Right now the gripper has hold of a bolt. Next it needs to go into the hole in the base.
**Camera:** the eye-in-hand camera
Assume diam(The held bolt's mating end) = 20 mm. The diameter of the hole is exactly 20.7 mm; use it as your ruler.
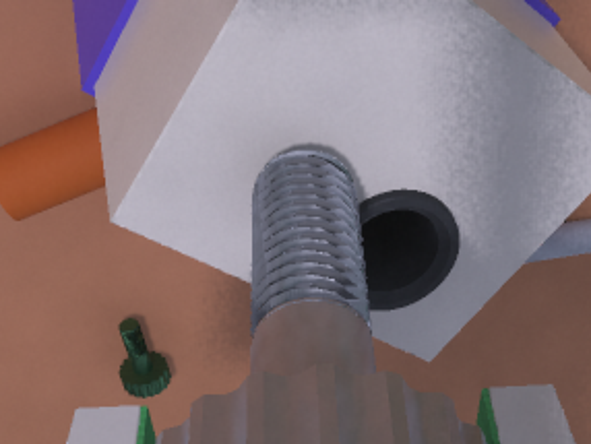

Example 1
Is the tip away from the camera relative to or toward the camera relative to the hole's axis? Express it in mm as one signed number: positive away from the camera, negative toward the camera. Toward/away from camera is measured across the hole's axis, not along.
-24.5

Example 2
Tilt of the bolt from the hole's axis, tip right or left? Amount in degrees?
9 degrees right

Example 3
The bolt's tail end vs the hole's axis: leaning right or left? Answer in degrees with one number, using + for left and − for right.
9

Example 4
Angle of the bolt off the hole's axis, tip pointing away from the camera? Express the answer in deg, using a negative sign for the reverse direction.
4

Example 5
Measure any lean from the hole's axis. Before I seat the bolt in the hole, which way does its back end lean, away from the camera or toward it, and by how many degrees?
Toward the camera, by 4 degrees.
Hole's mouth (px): (394, 258)
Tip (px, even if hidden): (304, 193)
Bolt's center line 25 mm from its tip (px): (308, 276)
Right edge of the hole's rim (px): (440, 238)
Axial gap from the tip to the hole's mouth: 1.7 mm
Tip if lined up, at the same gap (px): (396, 263)
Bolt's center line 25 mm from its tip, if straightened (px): (333, 275)
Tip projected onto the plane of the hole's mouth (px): (302, 188)
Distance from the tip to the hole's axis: 27.2 mm
